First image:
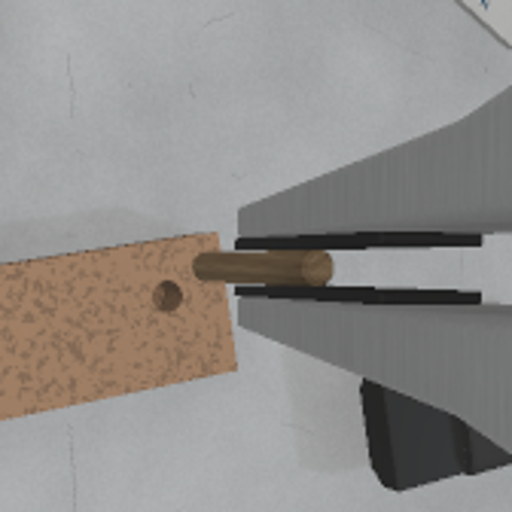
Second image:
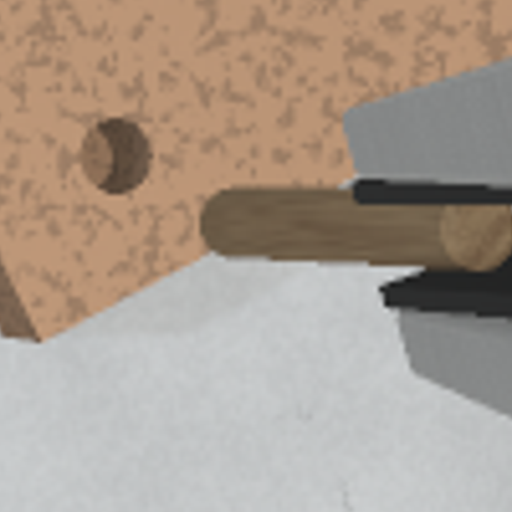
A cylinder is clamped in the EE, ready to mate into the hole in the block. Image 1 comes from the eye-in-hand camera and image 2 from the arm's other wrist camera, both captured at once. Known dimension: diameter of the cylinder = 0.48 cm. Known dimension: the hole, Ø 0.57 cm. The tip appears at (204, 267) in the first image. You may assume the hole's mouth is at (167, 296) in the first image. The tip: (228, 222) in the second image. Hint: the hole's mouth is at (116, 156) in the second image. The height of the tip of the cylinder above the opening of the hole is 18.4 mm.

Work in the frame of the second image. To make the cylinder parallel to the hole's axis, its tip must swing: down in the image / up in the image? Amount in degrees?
0 deg
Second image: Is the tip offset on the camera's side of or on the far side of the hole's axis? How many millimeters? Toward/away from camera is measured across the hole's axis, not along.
2 mm to the far side
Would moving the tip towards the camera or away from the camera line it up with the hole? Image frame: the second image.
Towards
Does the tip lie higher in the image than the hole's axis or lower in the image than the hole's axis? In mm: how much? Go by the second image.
5 mm lower
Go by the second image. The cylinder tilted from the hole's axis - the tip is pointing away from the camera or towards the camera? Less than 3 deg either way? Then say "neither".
neither
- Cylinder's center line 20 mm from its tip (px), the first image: (257, 267)
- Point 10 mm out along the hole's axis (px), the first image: (188, 298)
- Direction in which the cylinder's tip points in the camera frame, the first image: [-0.41, -0.04, 0.91]
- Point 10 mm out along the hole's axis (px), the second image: (160, 153)
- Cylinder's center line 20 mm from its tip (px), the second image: (344, 224)
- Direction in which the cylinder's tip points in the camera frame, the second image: [-0.41, -0.04, 0.91]
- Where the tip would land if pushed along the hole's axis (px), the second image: (141, 221)
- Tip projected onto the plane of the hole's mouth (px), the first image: (165, 266)
